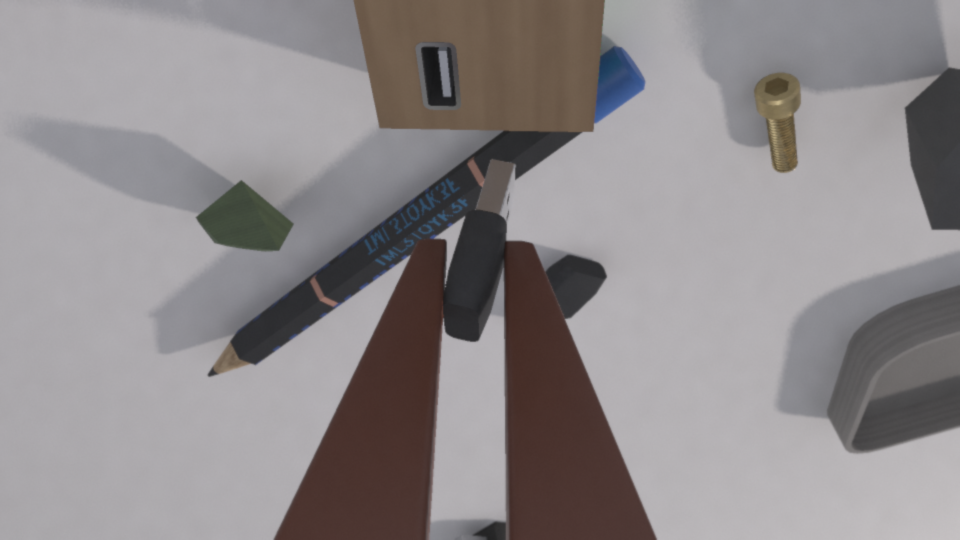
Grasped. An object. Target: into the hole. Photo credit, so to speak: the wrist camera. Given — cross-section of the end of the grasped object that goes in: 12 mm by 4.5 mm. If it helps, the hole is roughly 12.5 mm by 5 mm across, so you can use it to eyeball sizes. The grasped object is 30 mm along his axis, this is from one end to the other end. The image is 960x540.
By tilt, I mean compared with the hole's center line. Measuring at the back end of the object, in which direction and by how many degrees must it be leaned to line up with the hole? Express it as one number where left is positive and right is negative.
-9°
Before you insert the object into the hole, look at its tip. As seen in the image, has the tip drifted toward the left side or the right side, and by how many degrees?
The right side, 9 degrees
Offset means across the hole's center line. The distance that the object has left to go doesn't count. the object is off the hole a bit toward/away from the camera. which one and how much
away, 17 mm
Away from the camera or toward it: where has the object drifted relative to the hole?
Away from it
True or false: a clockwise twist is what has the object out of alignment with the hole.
True
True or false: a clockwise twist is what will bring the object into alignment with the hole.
False
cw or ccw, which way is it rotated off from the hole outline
cw
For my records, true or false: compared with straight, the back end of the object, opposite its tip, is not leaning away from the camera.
False
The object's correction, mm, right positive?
-13 mm
